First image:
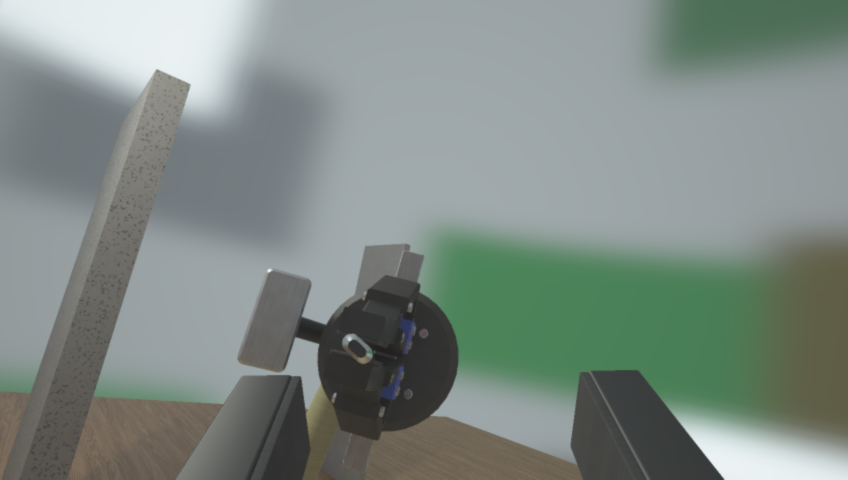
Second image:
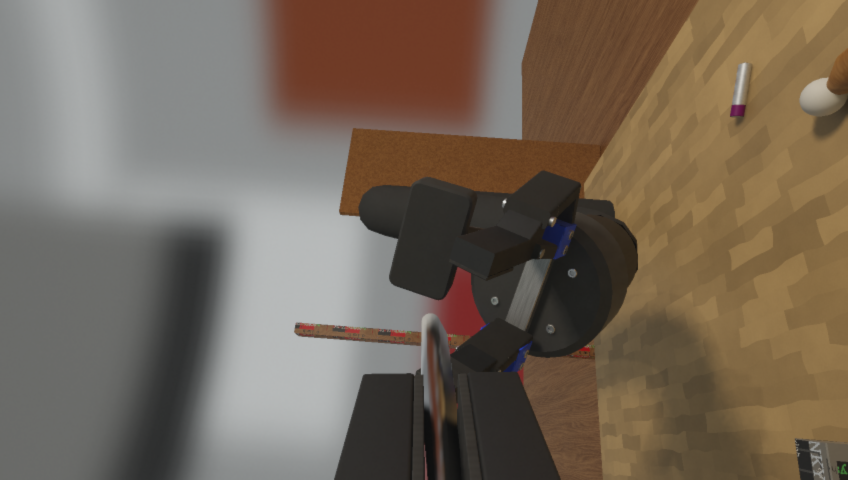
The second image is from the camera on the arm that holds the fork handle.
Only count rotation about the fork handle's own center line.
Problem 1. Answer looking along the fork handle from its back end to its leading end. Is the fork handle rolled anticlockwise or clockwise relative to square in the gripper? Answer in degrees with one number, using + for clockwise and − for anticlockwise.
-27

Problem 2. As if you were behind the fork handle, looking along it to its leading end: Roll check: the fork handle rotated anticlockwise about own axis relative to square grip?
Yes
